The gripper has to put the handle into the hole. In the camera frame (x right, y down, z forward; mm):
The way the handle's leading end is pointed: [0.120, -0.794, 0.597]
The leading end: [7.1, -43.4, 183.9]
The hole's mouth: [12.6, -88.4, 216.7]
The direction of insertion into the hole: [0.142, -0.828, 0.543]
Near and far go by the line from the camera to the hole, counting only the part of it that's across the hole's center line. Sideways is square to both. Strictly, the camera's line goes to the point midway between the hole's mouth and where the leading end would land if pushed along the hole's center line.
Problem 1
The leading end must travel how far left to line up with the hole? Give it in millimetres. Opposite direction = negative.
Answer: 2
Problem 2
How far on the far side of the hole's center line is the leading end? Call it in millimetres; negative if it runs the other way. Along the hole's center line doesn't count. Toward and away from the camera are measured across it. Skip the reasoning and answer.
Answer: -3
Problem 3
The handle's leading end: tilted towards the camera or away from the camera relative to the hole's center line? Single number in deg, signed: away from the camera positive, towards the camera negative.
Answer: 4
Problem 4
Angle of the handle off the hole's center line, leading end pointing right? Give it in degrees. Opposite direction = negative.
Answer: -1
